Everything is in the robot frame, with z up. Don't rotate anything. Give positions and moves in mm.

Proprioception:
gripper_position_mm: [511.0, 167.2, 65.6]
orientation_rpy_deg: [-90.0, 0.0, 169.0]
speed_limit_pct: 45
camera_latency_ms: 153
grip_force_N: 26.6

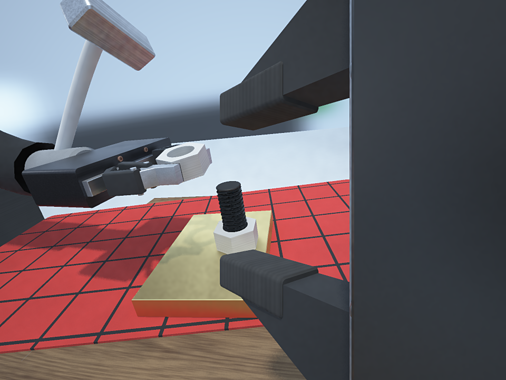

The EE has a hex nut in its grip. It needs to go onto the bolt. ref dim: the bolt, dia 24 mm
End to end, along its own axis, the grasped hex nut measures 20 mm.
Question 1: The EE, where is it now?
[511.0, 167.2, 65.6]
